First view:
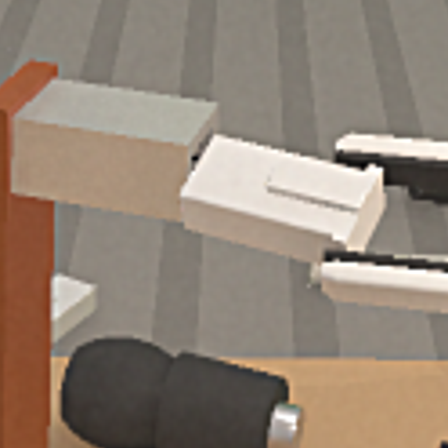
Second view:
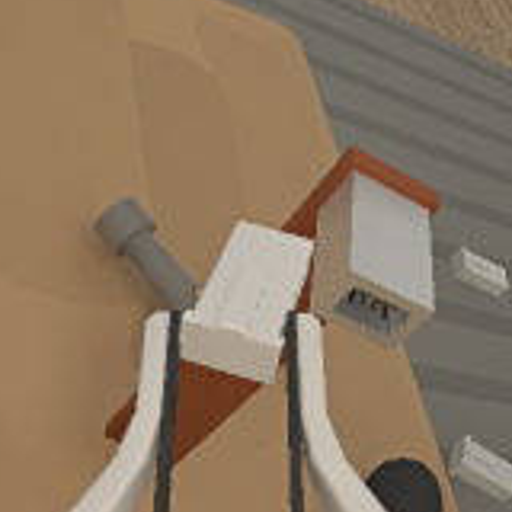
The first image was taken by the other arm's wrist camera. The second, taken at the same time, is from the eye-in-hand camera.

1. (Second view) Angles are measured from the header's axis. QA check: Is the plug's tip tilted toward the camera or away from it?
The tip is tilted 4.5° away from the camera.
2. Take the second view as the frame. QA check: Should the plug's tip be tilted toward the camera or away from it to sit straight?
The tip should be tilted 4.5° toward the camera.
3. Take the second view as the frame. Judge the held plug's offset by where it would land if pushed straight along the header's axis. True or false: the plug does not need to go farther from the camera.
False
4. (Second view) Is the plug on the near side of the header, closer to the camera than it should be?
Yes
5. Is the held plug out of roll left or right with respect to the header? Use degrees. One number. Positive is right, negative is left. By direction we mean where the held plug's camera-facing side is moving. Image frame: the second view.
-23.4
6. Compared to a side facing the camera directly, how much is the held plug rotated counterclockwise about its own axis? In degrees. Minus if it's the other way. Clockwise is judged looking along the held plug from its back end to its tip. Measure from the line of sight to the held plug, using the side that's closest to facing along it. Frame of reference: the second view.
+8.9
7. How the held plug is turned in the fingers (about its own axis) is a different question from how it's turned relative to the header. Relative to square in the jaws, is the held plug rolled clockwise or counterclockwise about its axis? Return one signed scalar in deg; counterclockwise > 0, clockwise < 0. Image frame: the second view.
-8.2
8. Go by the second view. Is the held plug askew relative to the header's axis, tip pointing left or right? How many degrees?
Right, 8.8 degrees
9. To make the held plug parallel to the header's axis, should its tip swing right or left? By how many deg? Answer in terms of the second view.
Left, 8.8 degrees
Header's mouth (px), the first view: (202, 161)
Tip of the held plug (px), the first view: (199, 181)
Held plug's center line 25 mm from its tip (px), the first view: (359, 222)
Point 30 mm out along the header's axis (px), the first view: (382, 190)
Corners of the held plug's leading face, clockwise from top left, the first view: (215, 132), (220, 168), (183, 230), (177, 194)
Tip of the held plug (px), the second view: (272, 247)
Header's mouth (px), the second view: (371, 312)
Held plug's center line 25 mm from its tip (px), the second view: (229, 348)
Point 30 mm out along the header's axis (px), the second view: (368, 443)
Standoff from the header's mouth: 0.0066 m
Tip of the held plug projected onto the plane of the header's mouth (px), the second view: (276, 221)
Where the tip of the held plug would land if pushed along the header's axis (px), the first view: (156, 174)
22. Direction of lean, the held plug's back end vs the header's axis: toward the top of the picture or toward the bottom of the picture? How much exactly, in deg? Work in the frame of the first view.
Down, 4.7 degrees
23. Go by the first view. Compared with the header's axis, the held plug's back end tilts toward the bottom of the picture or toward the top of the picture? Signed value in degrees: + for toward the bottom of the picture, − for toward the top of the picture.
+4.7
